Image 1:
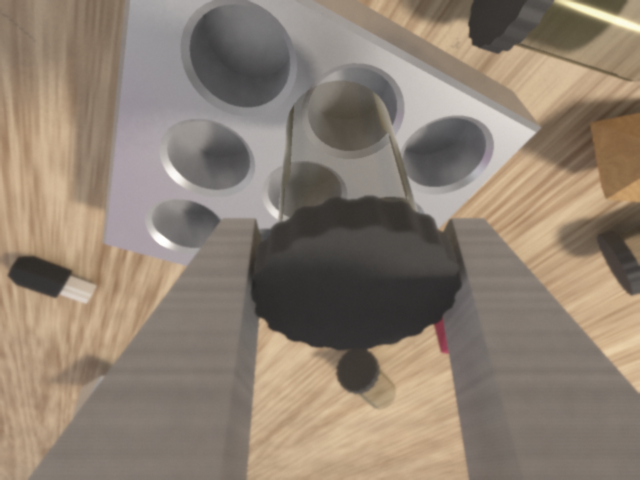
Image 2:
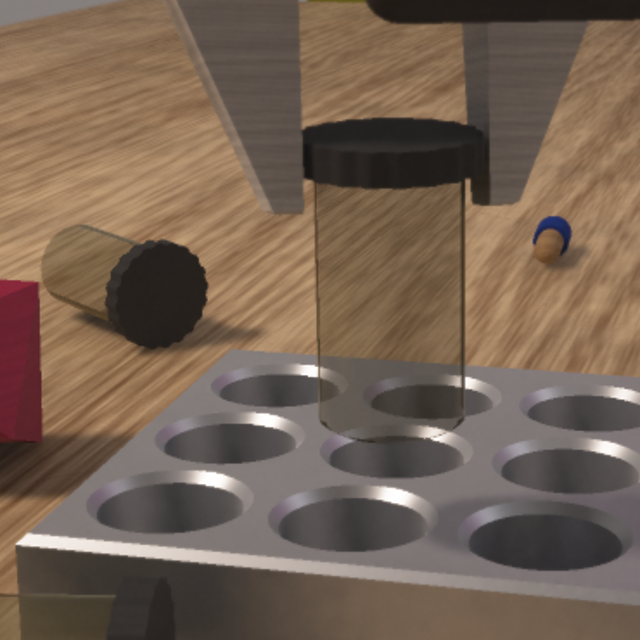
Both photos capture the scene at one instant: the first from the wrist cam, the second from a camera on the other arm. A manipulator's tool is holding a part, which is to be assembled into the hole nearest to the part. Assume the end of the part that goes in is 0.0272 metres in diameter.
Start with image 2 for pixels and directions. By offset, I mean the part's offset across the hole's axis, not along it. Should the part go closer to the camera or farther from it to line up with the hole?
Farther
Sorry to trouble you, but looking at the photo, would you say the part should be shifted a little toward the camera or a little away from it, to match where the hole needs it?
away
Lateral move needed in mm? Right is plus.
-7.4 mm
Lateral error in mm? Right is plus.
7.4 mm
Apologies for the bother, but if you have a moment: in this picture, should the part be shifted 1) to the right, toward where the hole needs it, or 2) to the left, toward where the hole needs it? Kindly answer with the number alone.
2
